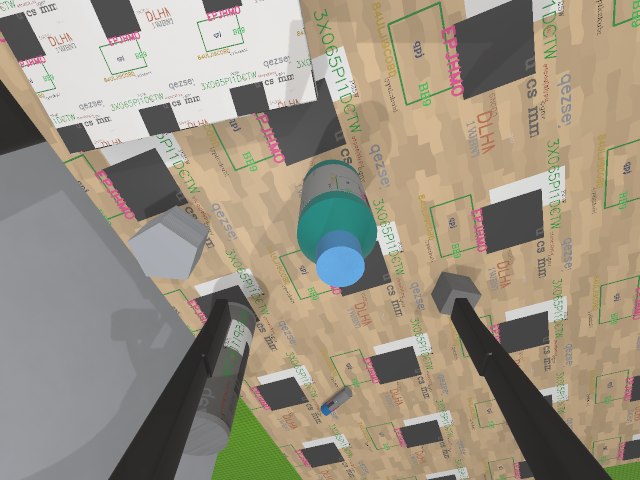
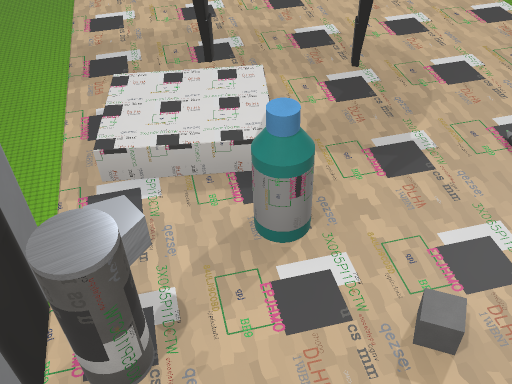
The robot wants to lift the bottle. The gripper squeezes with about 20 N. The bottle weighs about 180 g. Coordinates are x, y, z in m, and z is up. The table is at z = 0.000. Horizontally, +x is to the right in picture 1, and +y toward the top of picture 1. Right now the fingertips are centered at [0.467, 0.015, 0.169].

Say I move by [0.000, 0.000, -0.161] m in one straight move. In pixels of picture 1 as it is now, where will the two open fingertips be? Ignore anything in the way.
[272, 189] and [388, 188]

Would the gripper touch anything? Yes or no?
Yes

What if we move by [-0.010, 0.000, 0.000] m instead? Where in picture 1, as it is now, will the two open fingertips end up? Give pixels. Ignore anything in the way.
[207, 309] and [430, 308]

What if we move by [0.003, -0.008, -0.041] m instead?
[252, 272] and [429, 271]

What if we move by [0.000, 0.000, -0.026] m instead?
[241, 276] and [434, 275]

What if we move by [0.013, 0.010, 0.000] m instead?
[255, 291] and [485, 290]

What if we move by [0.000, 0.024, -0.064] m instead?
[249, 207] and [422, 207]

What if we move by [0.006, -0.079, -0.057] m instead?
[270, 340] and [412, 340]

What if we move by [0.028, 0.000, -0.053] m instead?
[295, 251] and [466, 250]

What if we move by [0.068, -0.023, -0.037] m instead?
[362, 298] and [535, 297]
